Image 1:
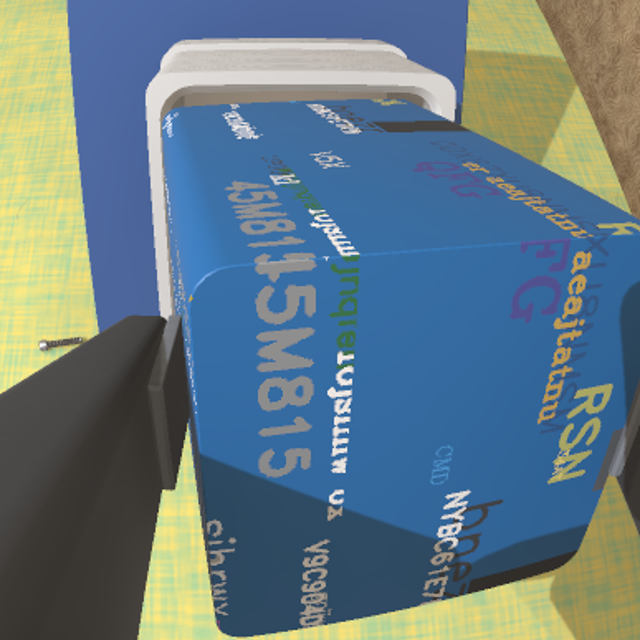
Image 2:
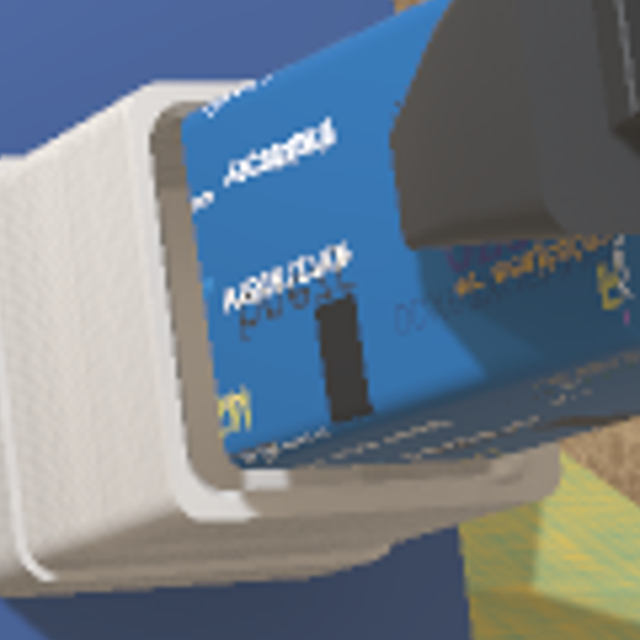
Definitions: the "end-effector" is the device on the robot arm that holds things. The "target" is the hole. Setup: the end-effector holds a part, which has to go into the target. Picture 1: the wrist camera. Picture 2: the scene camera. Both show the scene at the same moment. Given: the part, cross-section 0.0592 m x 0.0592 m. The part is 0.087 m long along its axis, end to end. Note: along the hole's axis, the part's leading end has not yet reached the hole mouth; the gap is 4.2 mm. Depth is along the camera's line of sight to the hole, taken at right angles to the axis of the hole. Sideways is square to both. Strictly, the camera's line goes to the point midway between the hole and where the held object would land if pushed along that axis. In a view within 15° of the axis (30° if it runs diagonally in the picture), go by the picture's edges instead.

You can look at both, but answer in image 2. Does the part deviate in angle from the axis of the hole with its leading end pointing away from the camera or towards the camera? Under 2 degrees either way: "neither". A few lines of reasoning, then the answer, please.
Leading end at [349, 286]
20 mm back along its center line: [433, 255]
If it were straight, that would be at [419, 256]
The difference has a component of 13.7 px away from the camera
At about 5.45 px/mm, that's 13.7 / 5.45 = 2.5 mm
Its back end leans asin(2.5 / 20) = 7° that way, so its leading end points towards the camera
=> towards

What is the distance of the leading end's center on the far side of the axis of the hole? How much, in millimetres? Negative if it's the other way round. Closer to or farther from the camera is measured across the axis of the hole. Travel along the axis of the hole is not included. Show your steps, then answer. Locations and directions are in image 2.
Image 2: leading end at [349, 286], hole at [348, 294]
Image 1: leading end at [294, 224], hole at [302, 219]
Let g be the gap along the axis, d the offset away from image 2's camera, and s the offset downward in image 2
s ≈ -1.0 mm
In image 2 it looks 0.6 mm out along the axis: 0.57 g + 0.82 d = 0.6
In image 1 it looks -2.2 mm across the axis (right is positive): 1.0 d + 0.03 s = -2.2
Solving: g = 4.2 mm, d = -2.2 mm
=> -2.2

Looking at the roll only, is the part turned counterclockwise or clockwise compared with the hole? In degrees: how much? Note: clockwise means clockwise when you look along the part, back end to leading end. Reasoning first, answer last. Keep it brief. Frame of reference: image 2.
Across its leading end, its midline runs from [324, 110] to [374, 464]
Matched to the hole, that would run from [326, 110] to [372, 464]
So it's rolled about 1° counterclockwise
=> 1 degree counterclockwise
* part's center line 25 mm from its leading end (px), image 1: [321, 267]
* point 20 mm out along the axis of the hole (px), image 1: [311, 252]
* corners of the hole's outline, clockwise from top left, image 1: [167, 95], [435, 95], [414, 327], [181, 333]
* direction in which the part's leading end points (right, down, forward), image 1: [-0.15, -0.42, 0.89]
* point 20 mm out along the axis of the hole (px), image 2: [417, 264]
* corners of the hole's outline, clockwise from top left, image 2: [156, 113], [489, 104], [535, 470], [201, 490]
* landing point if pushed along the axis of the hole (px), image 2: [335, 292]
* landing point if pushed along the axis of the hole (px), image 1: [292, 218]
